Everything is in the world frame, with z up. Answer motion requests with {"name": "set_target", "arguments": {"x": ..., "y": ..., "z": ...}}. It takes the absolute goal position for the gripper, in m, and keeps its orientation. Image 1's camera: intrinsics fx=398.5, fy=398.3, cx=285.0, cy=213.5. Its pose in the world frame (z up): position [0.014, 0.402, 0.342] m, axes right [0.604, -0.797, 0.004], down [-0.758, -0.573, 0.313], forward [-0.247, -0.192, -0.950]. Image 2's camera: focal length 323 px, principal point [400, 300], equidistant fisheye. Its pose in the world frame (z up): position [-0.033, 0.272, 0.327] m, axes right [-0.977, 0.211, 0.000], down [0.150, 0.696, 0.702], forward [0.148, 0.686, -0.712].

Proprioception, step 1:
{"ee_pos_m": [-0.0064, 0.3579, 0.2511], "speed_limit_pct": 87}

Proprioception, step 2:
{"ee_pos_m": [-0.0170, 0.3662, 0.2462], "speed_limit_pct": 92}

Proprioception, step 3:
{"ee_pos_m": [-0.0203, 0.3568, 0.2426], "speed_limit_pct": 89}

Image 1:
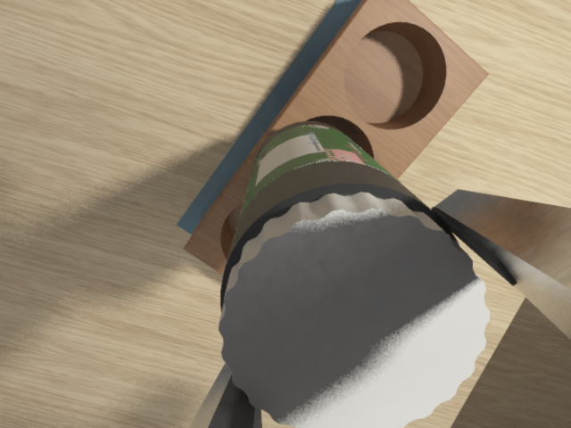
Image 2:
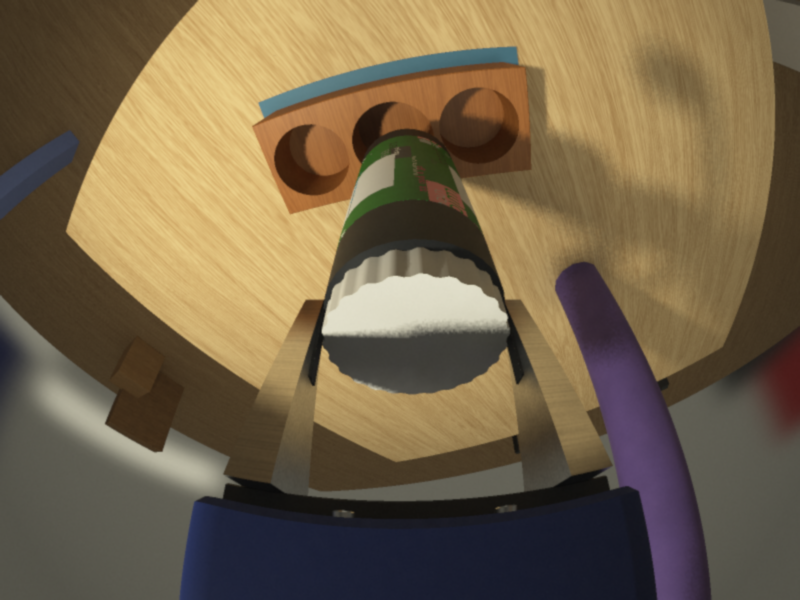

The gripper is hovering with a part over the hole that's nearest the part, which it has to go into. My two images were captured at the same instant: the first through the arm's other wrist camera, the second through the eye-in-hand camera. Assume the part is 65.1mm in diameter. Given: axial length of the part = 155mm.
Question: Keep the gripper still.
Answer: {"name": "set_target", "arguments": {"x": -0.0203, "y": 0.3568, "z": 0.2426}}
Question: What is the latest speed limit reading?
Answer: 89%
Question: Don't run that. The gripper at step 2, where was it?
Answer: [-0.0170, 0.3662, 0.2462]
